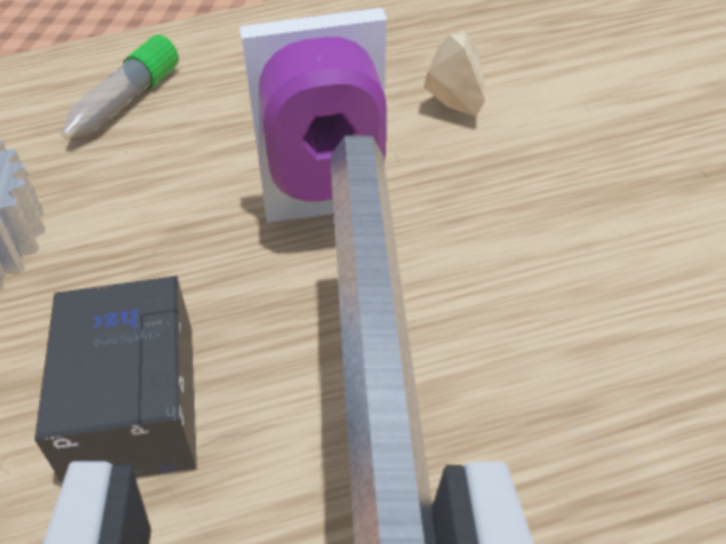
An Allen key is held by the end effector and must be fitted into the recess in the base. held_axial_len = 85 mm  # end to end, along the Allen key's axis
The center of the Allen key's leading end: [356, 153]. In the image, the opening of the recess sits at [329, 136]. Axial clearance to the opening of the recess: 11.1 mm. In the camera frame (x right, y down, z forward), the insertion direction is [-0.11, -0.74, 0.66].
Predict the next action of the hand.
Tilt the Allen key's back end 6° right, pivoting on its leading end. Twist it 5° counterclockwise, as seen from its back end. Shift the Allen key 3.8 mm left and 2.9 mm to the far side. Then push it straight in.
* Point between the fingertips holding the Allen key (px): [288, 496]
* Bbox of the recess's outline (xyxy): [305, 115, 354, 156]
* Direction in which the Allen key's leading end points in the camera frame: [0.00, -0.75, 0.66]
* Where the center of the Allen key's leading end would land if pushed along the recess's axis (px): [346, 117]
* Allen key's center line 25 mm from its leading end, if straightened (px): [384, 253]
